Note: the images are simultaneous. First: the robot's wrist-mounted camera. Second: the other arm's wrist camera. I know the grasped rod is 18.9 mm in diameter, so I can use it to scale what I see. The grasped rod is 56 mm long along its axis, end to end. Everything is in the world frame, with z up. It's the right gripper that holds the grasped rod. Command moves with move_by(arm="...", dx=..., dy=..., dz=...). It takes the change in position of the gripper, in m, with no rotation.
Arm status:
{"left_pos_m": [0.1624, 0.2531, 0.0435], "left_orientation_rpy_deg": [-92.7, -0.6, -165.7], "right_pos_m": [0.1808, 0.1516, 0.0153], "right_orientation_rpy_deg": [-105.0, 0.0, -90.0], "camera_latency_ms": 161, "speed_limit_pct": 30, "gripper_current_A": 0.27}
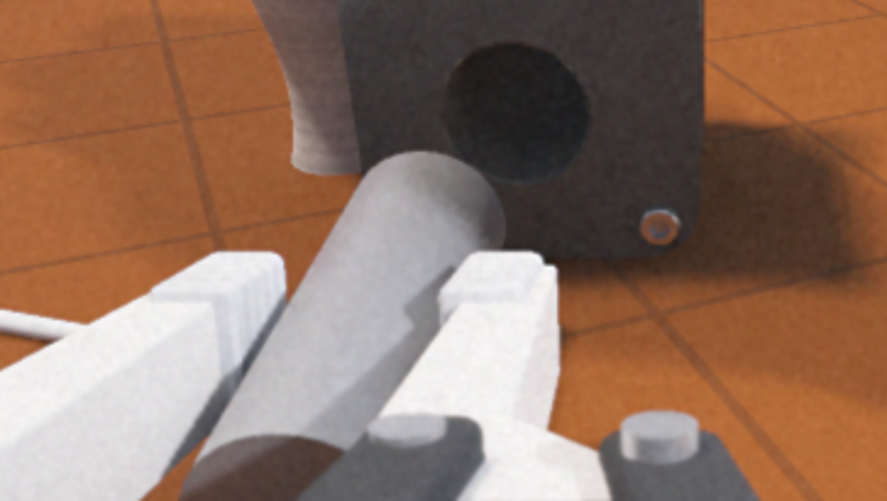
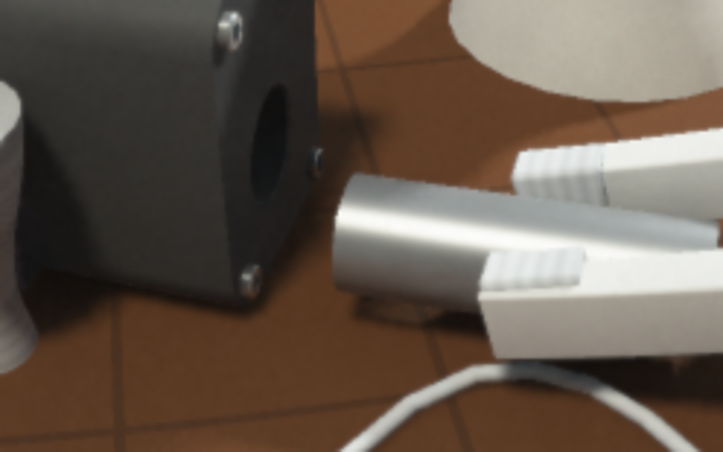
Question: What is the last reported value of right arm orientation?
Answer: [-105.0, 0.0, -90.0]
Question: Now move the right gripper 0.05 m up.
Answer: move_by(arm="right", dx=0.0000, dy=0.0000, dz=0.0500)
